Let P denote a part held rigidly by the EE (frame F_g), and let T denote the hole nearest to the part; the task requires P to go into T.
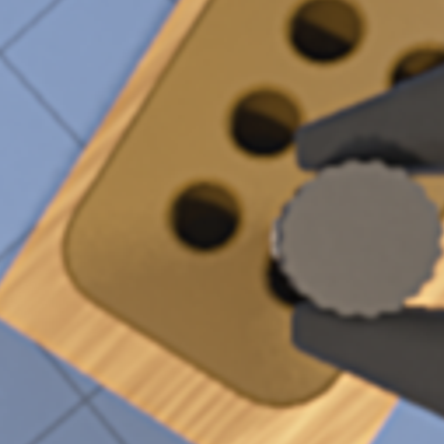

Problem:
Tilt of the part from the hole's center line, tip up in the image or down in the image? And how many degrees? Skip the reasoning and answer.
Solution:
Up, 7°

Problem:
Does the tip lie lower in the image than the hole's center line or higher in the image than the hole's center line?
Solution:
Higher
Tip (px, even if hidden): (306, 237)
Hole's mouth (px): (304, 274)
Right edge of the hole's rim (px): (342, 273)
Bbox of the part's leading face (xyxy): [273, 206, 339, 269]
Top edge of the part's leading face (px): (304, 206)

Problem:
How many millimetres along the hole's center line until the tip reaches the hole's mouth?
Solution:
Unclear when looking along the axis: about 0 to 10 mm. A look from the side would help.
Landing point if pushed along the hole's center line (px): (303, 243)
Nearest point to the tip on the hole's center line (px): (306, 269)
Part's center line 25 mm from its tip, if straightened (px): (314, 213)
